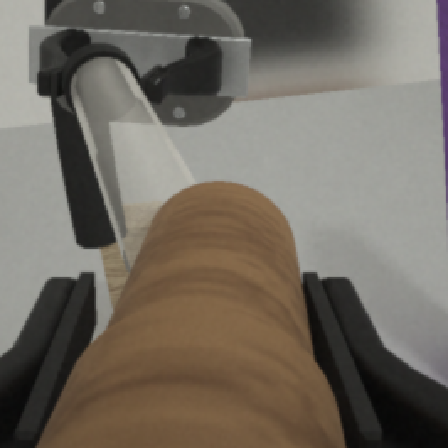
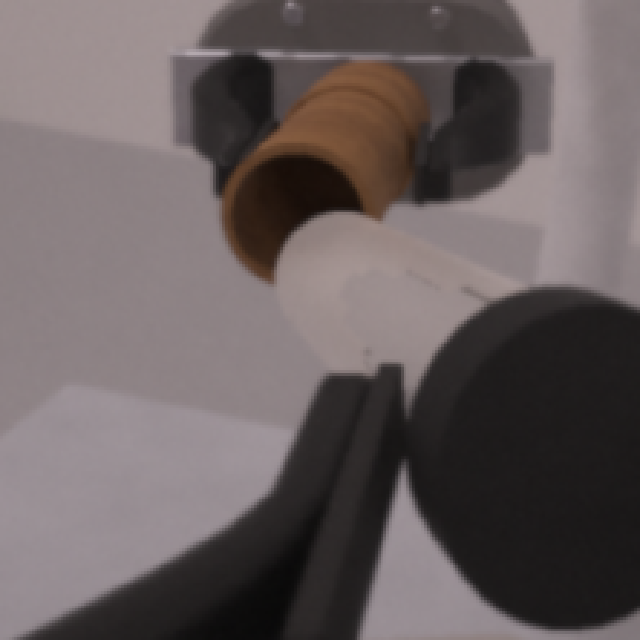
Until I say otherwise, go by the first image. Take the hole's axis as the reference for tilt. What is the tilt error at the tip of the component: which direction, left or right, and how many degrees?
Right, 24°

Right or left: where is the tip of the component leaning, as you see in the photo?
right

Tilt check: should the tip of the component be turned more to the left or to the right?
left

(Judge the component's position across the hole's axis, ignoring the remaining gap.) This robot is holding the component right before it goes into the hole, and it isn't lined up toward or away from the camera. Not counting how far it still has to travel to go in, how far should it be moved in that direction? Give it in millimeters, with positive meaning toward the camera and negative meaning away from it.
+6.5 mm

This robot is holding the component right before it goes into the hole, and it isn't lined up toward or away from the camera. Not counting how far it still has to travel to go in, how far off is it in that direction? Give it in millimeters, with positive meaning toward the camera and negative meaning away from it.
-6.5 mm

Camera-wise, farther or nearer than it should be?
Farther

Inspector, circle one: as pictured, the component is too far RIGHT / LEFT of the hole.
Left

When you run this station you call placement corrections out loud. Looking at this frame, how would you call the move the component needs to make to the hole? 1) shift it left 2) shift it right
2

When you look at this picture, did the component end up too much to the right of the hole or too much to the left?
left

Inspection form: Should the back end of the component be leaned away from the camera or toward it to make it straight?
The back end should be leaned 8° away from the camera.
